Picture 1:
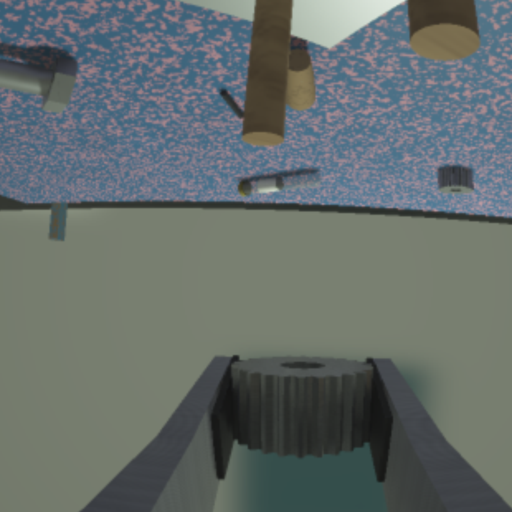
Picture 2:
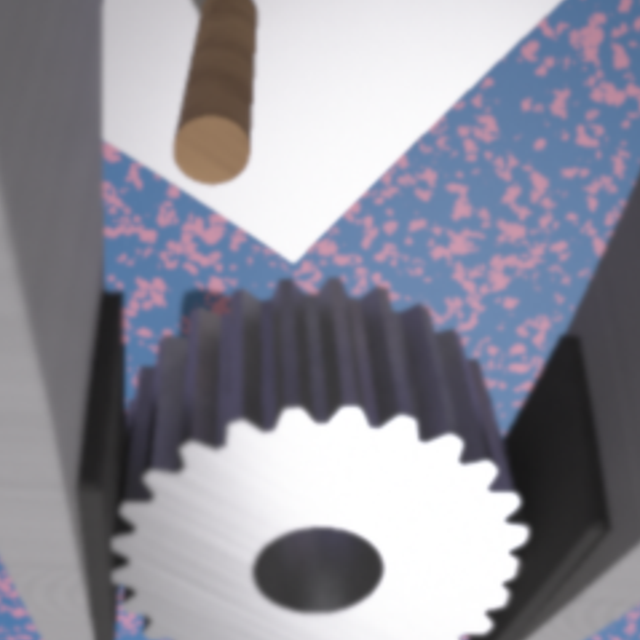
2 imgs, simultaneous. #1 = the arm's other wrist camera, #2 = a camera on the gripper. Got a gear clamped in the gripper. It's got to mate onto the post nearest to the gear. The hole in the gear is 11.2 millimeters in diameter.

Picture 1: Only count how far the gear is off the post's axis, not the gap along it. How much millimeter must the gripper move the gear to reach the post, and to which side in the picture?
12 mm to the left
